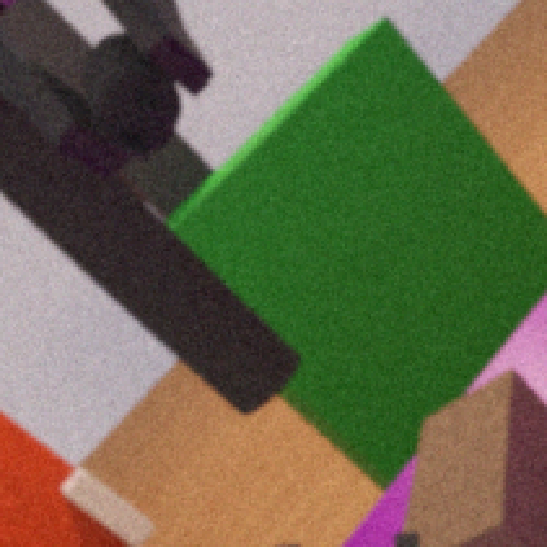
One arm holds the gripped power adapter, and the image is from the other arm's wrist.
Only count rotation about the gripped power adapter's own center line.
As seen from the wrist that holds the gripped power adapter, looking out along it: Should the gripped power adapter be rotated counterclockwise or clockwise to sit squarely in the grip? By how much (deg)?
counterclockwise, 19°
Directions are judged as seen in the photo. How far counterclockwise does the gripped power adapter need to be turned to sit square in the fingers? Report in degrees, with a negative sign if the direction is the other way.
-19
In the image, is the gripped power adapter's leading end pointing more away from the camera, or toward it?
toward
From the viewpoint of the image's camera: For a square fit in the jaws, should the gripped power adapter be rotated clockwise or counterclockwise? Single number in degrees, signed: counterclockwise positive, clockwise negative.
-19
